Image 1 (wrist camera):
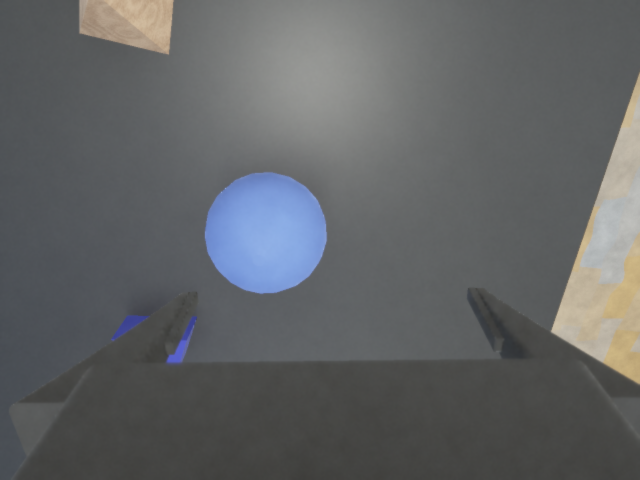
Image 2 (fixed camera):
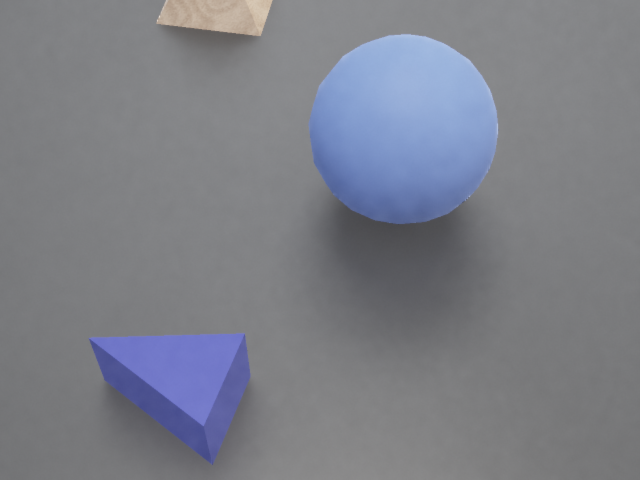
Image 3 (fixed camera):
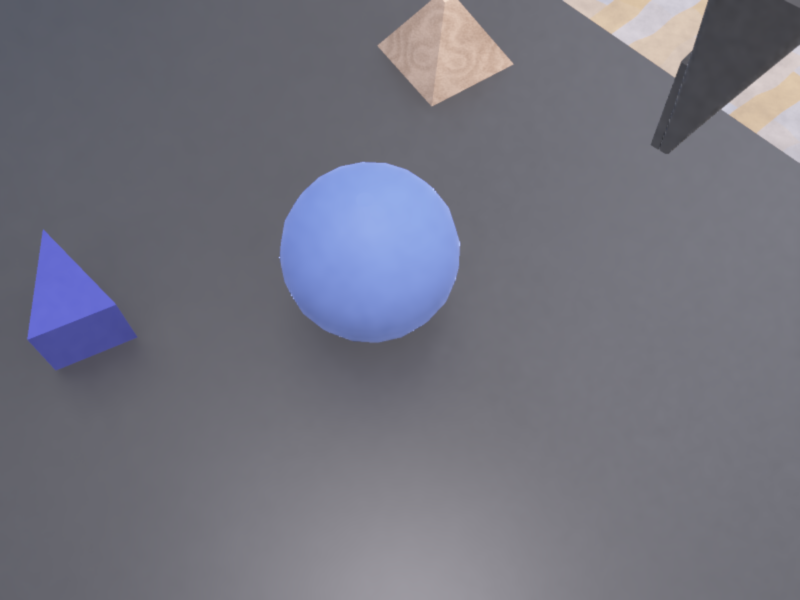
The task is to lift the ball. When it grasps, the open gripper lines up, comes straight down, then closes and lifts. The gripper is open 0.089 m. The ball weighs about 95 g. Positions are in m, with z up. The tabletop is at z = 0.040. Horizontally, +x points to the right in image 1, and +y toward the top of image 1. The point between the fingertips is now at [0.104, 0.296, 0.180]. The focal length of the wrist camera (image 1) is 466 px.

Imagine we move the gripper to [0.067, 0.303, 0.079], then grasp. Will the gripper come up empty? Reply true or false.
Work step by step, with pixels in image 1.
Open fingertips: [175, 182] and [344, 179]
Their height above the table: 0.039 m
Way in: clear.
The fingers overlap it by 0.009 m from their tips.
They only catch its edge, so the first finger pushes it aside.
Answer: true

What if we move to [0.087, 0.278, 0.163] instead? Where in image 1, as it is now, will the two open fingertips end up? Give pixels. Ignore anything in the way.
[170, 313] and [404, 310]

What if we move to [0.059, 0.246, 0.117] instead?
[151, 313] and [328, 311]

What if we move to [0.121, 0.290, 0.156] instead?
[260, 278] and [494, 274]

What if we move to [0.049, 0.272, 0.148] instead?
[93, 303] and [306, 300]

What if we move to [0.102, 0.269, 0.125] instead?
[230, 284] and [423, 281]

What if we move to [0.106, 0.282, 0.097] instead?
[247, 234] and [423, 231]
